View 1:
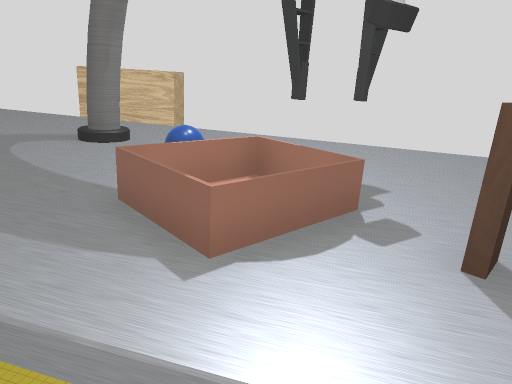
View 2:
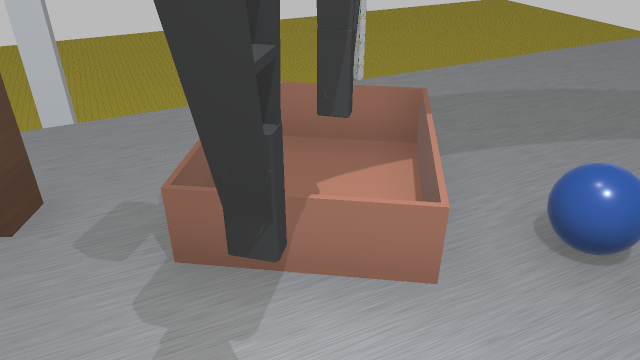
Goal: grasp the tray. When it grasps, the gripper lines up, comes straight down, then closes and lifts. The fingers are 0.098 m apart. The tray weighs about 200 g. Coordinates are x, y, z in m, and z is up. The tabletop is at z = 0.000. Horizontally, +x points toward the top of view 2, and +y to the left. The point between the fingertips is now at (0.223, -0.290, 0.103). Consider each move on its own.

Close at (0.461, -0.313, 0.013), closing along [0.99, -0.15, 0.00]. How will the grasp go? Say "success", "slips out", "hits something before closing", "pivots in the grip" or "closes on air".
success

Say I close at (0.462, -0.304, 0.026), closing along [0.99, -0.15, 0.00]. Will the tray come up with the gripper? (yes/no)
yes

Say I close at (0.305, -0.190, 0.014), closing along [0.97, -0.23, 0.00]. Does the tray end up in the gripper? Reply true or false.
false

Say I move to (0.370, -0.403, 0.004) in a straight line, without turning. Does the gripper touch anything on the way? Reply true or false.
true

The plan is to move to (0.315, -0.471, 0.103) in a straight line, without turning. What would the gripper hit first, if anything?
Nothing

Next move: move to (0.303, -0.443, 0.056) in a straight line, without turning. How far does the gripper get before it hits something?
All the way

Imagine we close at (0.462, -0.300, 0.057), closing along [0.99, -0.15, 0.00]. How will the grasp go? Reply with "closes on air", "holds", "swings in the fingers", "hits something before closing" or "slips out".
closes on air

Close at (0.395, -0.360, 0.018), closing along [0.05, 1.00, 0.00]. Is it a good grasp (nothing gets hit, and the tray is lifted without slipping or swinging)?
Yes

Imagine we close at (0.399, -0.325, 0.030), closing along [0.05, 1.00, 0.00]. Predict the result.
A finger hits the tray on the way in.

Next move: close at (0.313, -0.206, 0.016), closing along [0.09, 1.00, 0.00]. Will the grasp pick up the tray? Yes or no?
Yes

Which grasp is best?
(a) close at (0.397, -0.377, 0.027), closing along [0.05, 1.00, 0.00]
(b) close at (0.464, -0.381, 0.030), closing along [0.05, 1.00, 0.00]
(a)
